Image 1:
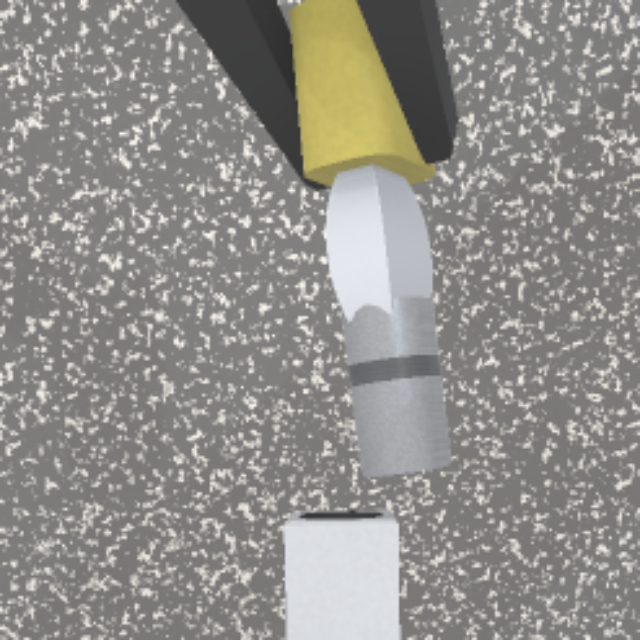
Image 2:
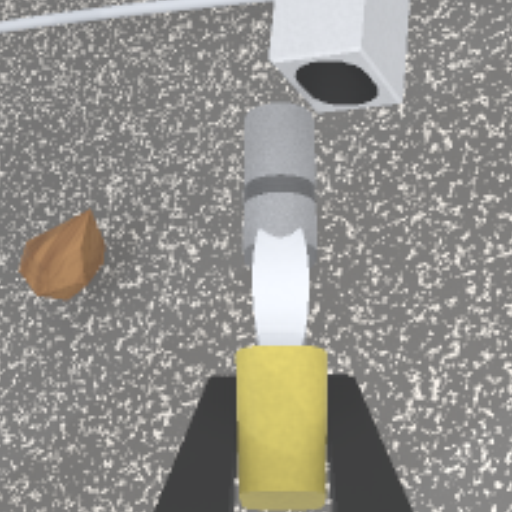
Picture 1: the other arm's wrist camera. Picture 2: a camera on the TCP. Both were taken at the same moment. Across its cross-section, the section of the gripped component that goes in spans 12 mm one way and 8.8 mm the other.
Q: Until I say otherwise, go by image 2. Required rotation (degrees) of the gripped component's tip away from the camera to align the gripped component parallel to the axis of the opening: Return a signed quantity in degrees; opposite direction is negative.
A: -2

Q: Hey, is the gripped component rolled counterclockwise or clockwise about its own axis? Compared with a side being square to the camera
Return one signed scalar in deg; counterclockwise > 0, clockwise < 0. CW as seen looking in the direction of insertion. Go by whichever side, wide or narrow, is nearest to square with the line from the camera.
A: 0

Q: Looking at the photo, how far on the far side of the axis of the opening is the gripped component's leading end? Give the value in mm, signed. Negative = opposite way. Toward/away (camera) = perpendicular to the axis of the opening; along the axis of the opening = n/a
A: +2.9

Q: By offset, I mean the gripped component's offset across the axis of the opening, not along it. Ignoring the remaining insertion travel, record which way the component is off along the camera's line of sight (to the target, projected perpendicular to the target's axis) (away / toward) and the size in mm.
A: Away, 2.9 mm

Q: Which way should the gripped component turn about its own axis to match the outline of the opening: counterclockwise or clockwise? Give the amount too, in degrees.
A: 24 degrees counterclockwise

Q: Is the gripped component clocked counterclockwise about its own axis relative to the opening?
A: No
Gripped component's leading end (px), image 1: [407, 470]
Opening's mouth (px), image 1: [341, 515]
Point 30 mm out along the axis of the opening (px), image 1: [335, 236]
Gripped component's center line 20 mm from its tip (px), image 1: [385, 286]
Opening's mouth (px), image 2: [337, 84]
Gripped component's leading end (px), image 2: [279, 123]
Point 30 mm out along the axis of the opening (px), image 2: [317, 314]
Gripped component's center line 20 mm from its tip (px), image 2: [280, 272]
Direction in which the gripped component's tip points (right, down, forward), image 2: [0.00, -0.94, 0.34]
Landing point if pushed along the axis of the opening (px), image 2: [282, 89]
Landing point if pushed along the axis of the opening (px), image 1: [407, 514]
